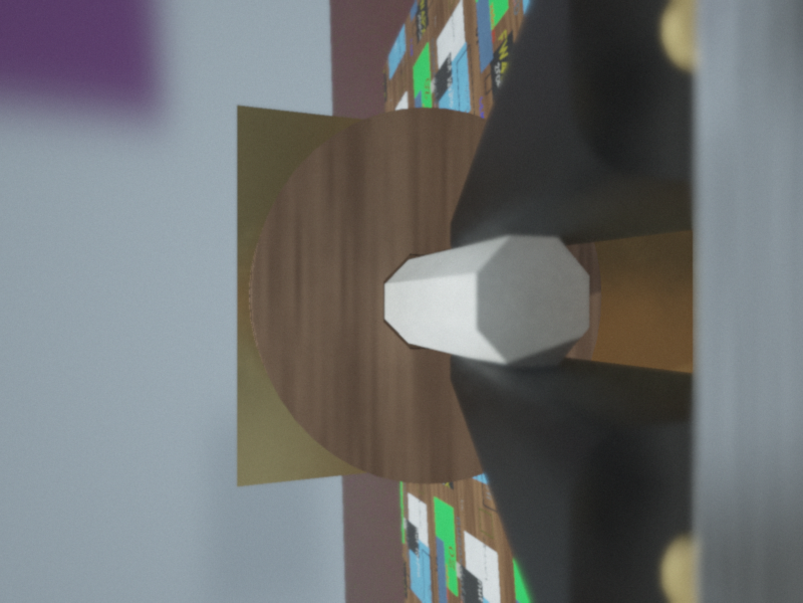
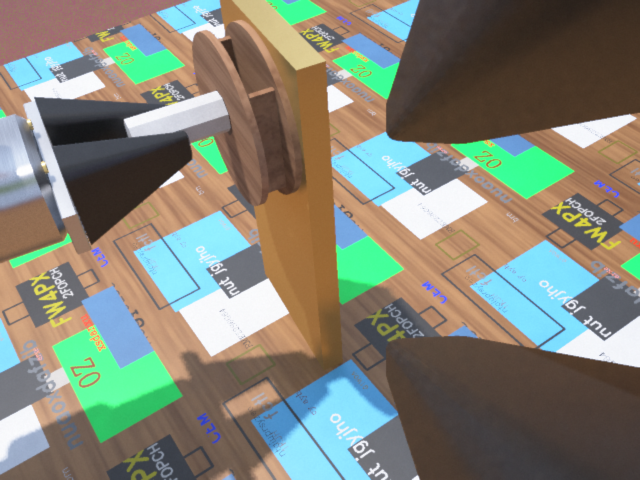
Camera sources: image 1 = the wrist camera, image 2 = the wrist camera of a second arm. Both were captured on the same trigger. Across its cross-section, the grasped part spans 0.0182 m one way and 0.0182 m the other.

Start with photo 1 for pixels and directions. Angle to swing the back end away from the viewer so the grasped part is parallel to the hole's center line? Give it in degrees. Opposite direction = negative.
0

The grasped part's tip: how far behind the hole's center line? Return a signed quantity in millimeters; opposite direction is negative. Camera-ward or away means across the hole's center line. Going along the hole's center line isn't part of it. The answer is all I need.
-1.0

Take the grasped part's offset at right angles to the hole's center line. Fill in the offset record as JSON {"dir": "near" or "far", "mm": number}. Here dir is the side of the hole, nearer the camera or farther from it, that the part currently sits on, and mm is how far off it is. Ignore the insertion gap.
{"dir": "near", "mm": 1.0}

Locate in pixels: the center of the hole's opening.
(428, 301)

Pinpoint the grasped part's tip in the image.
(424, 301)

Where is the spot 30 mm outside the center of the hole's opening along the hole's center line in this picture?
(493, 301)

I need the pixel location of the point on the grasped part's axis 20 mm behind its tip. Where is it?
(462, 301)

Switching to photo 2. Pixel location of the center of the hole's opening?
(223, 112)

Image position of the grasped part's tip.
(222, 111)

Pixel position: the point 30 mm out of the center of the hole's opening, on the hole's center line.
(161, 132)

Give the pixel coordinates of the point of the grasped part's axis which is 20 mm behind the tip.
(181, 124)

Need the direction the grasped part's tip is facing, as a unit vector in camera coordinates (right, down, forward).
[0.89, -0.35, 0.28]

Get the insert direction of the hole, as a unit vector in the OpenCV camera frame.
[0.89, -0.35, 0.28]

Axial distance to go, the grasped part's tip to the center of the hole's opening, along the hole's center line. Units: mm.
0.2 mm

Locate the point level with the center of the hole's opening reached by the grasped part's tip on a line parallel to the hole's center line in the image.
(222, 111)

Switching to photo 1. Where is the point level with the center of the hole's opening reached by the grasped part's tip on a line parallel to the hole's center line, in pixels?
(424, 301)
